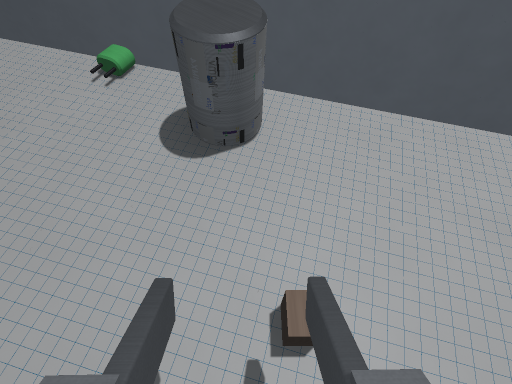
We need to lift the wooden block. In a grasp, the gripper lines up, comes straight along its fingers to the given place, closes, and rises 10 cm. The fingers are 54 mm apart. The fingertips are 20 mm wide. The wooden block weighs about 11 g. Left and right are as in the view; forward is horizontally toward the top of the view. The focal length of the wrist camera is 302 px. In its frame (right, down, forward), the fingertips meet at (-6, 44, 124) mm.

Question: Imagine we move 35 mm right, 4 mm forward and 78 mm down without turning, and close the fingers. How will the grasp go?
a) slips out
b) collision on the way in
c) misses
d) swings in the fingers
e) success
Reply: e
